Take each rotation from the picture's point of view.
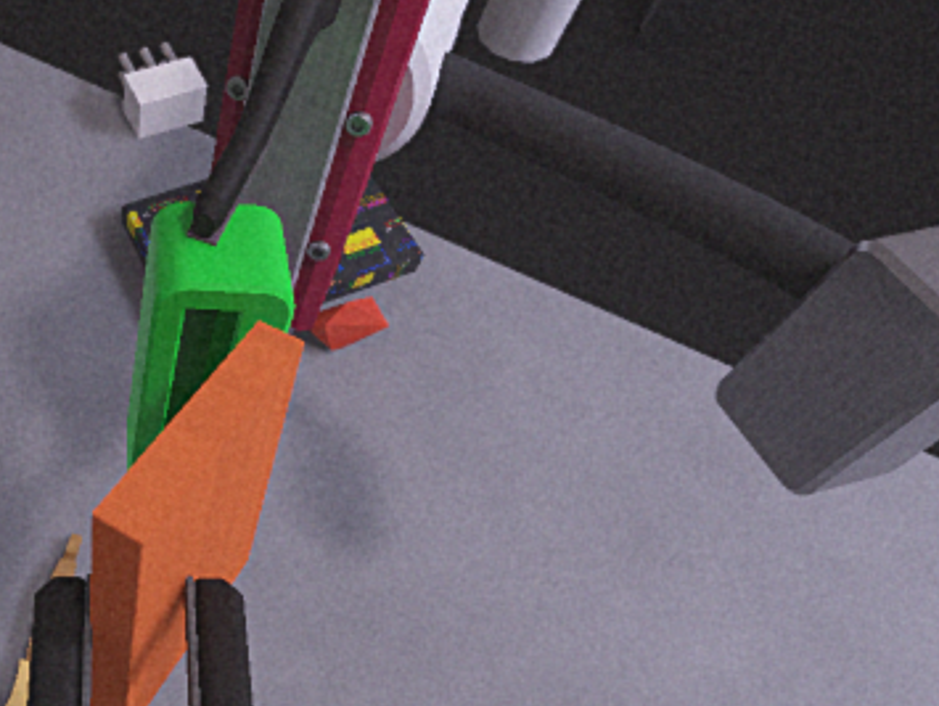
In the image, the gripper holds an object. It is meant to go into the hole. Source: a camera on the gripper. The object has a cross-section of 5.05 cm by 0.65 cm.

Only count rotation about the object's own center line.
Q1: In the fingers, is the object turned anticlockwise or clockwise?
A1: Clockwise
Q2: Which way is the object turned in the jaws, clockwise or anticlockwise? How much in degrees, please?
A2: 2 deg clockwise
